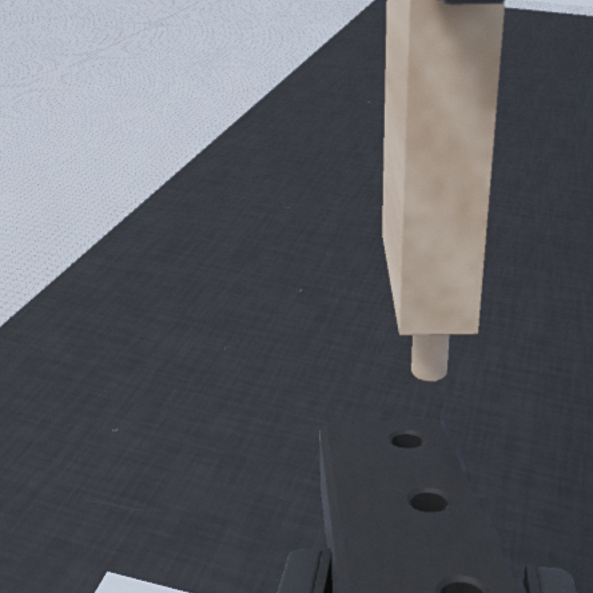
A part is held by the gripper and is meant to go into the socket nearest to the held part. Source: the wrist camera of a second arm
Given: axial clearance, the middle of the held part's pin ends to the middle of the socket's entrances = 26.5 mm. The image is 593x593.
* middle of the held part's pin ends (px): (421, 337)
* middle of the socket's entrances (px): (416, 466)
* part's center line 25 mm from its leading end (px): (427, 207)
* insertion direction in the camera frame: [0.01, 0.98, 0.22]
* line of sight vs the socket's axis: 60°
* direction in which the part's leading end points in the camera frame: [0.00, 0.91, 0.41]
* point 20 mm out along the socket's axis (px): (417, 367)
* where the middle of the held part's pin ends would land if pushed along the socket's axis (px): (419, 472)
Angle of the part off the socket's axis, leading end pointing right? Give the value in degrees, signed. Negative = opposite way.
-2
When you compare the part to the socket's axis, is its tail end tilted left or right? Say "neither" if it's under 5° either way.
neither
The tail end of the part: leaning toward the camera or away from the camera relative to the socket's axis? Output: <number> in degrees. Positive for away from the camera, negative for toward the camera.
-11
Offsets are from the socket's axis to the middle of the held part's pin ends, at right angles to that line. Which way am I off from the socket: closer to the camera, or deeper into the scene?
Closer to the camera.
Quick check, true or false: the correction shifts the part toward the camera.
False
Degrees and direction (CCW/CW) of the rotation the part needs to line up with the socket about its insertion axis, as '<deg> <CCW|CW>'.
4 CCW
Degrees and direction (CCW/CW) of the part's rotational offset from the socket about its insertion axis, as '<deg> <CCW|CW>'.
4 CW
